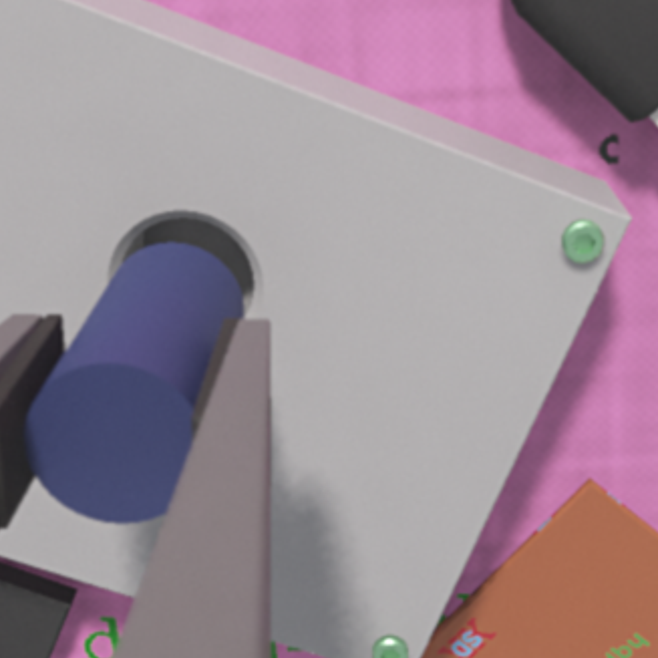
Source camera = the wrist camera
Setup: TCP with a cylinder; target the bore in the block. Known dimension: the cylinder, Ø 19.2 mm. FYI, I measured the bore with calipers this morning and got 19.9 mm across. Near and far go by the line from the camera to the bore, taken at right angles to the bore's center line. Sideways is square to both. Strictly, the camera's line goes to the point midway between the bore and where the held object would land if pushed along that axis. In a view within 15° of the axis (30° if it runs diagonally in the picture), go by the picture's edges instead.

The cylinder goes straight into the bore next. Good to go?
Yes. It's lined up and straight, so push it straight in.
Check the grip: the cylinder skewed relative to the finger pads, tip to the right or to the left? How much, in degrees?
0°
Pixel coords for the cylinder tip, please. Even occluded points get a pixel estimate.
(175, 308)
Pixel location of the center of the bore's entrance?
(185, 285)
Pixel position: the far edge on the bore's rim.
(160, 342)
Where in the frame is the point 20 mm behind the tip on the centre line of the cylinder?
(151, 363)
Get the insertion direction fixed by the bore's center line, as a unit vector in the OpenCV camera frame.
[-0.02, -0.39, 0.92]
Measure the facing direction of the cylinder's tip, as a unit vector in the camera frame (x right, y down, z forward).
[-0.02, -0.39, 0.92]
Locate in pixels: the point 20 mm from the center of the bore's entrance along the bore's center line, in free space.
(164, 334)
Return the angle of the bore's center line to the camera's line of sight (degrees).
21
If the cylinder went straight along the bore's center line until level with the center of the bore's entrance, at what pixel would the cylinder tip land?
(186, 285)
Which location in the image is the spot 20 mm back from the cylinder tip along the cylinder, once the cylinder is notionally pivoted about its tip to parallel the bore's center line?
(151, 363)
